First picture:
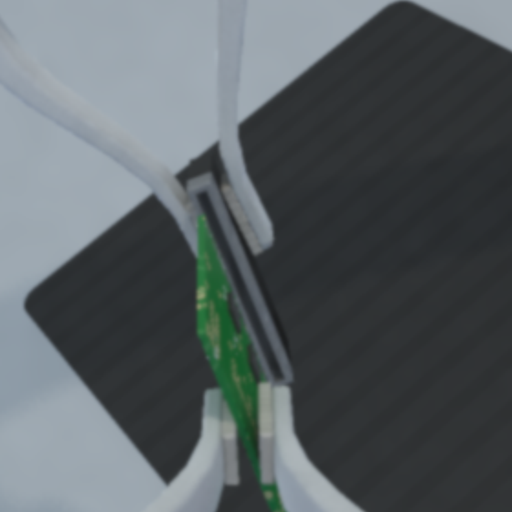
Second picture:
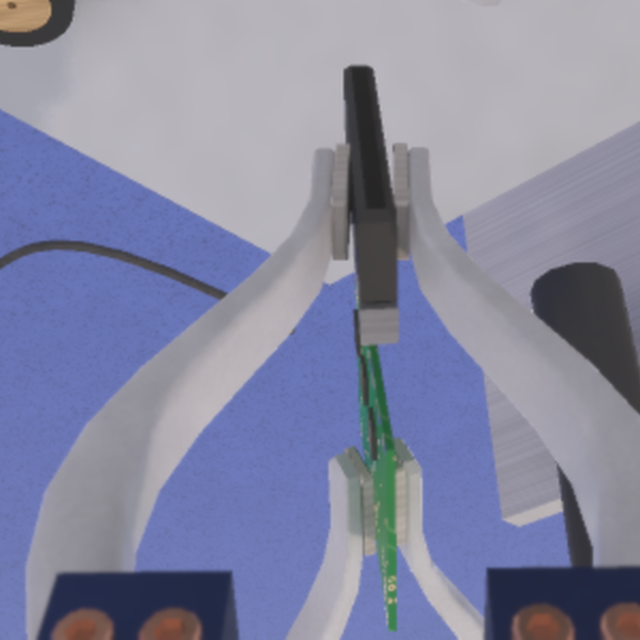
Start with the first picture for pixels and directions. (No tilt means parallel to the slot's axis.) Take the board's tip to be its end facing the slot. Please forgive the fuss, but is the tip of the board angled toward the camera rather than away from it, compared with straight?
Yes
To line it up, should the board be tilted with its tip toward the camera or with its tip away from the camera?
Tilt it 4° with its tip away from the camera.
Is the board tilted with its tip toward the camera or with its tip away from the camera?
It's tilted 4° with its tip toward the camera.
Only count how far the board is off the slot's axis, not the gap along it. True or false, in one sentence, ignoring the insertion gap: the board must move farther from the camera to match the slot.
True, it must move farther from the camera.
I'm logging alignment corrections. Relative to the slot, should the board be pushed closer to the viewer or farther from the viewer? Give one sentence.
It should be pushed farther from the viewer.
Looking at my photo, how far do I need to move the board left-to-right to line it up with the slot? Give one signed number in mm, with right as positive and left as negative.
+0.9 mm
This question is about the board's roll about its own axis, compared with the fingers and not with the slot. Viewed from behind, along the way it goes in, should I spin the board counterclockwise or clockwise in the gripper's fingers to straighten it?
clockwise
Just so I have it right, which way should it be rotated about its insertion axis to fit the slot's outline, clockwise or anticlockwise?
Anticlockwise
